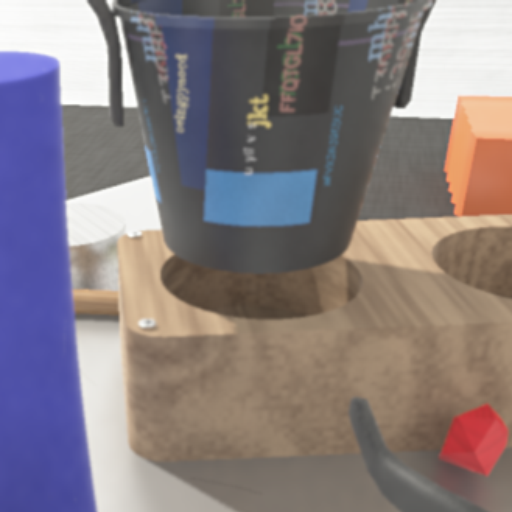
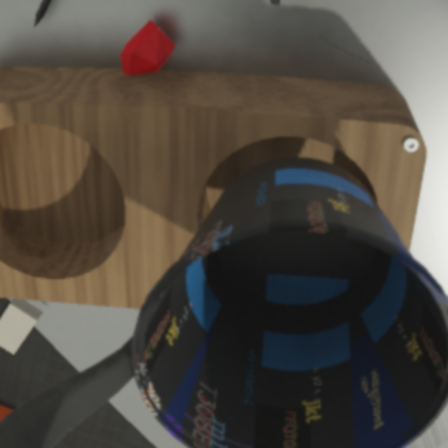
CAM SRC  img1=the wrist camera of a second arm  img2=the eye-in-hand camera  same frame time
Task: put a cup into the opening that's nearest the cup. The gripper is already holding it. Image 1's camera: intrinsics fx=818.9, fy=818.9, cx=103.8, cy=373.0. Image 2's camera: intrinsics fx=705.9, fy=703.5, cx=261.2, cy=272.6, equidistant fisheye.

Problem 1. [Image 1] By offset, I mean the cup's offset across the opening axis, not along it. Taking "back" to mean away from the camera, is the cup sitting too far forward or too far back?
too far forward

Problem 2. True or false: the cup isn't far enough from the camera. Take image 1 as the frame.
True

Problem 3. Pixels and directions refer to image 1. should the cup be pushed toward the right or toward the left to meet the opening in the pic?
toward the right

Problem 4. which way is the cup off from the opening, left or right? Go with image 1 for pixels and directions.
left

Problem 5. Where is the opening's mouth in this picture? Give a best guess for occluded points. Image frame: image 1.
(259, 274)

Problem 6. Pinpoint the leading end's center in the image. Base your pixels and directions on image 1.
(255, 236)

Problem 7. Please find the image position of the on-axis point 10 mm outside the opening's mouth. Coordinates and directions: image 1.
(261, 240)

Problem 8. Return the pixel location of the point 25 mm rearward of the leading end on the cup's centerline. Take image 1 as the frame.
(260, 143)

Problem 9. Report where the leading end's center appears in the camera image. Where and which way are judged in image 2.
(296, 235)

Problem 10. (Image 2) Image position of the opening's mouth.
(288, 221)

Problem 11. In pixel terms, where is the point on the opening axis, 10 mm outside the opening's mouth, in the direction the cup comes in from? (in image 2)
(287, 237)

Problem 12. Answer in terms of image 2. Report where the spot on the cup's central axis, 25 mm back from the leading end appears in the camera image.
(296, 283)

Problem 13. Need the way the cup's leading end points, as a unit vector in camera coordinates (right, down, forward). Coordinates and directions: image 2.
[0.04, -0.54, 0.84]

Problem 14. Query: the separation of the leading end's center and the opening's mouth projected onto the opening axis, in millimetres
12.1

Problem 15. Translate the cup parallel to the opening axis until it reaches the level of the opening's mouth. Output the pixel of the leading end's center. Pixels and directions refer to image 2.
(296, 216)

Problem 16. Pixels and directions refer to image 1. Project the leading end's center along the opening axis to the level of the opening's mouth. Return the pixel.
(252, 277)
